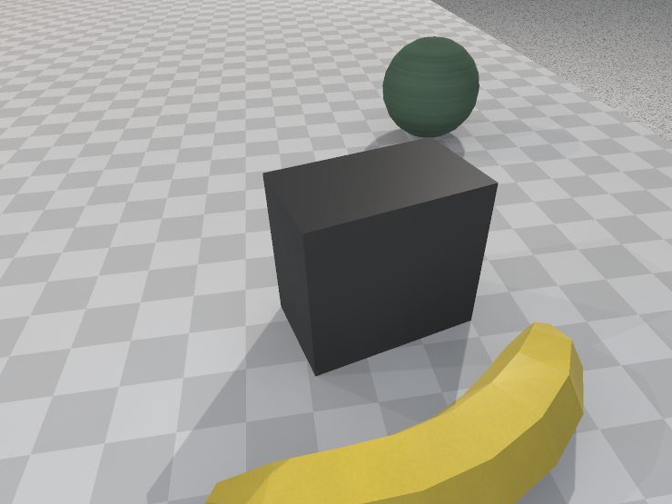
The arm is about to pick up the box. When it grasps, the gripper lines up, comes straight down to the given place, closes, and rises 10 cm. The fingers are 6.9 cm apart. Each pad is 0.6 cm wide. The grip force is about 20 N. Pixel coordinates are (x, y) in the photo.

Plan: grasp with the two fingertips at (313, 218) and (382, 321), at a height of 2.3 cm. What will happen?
It's held firmly, and lifts cleanly.
